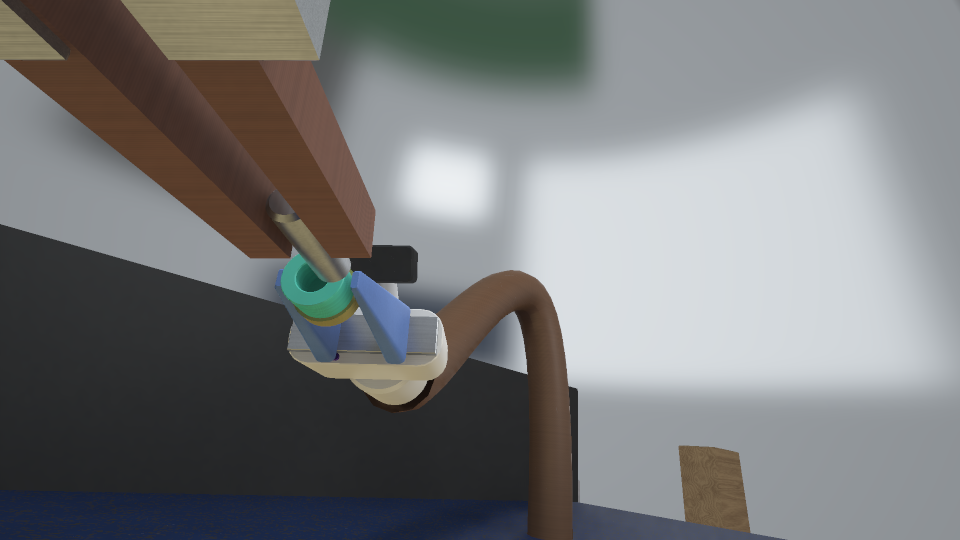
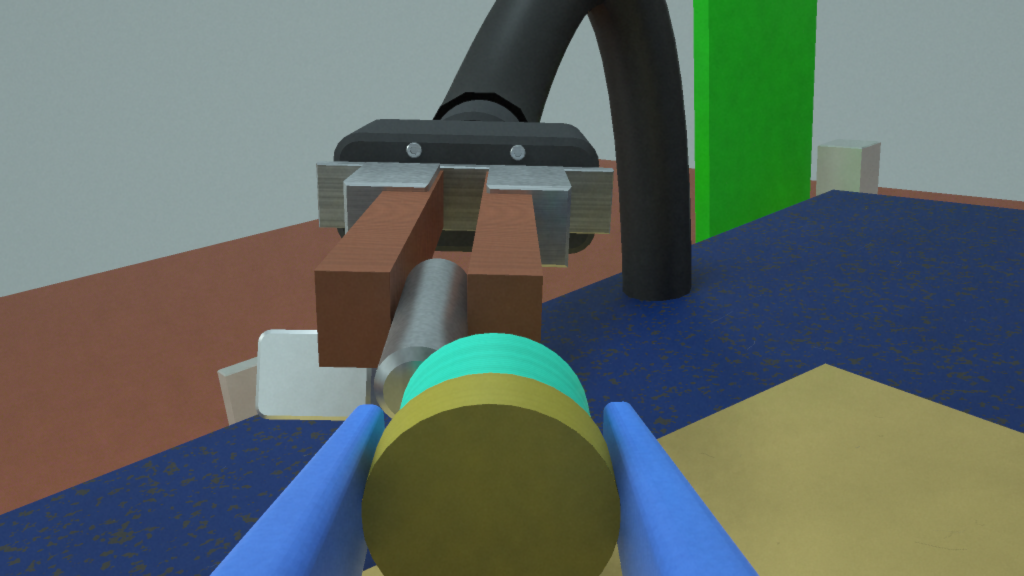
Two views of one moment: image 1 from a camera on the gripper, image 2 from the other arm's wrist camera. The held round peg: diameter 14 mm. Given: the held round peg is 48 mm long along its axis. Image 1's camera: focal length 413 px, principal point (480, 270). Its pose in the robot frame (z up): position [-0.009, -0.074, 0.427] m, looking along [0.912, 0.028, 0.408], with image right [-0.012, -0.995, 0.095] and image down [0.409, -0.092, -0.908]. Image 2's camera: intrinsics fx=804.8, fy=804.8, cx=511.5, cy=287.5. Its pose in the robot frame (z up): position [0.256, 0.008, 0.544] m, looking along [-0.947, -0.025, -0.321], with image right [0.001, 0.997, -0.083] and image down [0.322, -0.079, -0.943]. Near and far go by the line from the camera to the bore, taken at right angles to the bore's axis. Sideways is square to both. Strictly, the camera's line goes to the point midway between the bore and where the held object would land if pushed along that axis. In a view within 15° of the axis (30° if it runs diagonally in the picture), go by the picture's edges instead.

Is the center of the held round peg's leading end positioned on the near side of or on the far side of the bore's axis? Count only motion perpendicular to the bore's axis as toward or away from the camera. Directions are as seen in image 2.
Far side
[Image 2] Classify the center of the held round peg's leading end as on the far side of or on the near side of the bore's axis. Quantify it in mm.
2 mm to the far side
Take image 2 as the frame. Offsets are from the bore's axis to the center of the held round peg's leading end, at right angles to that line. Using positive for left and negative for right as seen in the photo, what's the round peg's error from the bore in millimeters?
+12 mm
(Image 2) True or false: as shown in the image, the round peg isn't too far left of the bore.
False
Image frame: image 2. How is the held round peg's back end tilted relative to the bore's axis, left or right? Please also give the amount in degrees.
1° left
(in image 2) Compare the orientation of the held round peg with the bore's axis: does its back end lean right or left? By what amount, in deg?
1° left
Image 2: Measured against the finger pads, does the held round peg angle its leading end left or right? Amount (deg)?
1° right
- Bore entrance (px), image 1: (312, 276)
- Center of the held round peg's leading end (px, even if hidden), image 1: (334, 268)
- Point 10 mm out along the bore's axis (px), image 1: (303, 265)
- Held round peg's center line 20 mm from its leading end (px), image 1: (318, 244)
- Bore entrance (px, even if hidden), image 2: (494, 418)
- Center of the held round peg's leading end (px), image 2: (417, 392)
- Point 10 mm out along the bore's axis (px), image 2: (496, 387)
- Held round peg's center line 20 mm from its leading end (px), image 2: (428, 340)
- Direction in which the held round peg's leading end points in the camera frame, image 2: [0.02, 0.33, -0.94]
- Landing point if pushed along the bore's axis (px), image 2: (410, 421)
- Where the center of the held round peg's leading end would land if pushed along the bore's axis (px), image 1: (340, 277)
